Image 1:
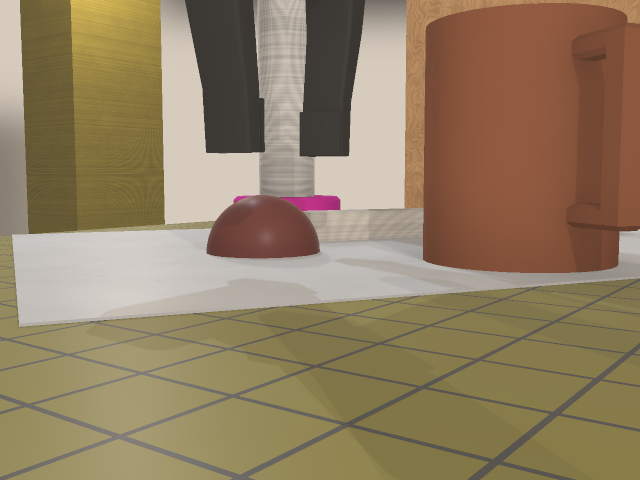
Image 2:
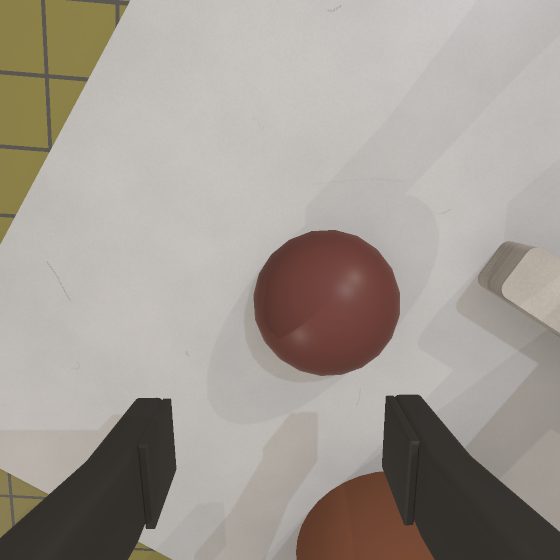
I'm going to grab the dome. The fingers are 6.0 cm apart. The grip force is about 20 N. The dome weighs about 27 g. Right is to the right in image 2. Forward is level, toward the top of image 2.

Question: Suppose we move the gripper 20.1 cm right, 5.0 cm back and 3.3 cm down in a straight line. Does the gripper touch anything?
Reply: Yes.
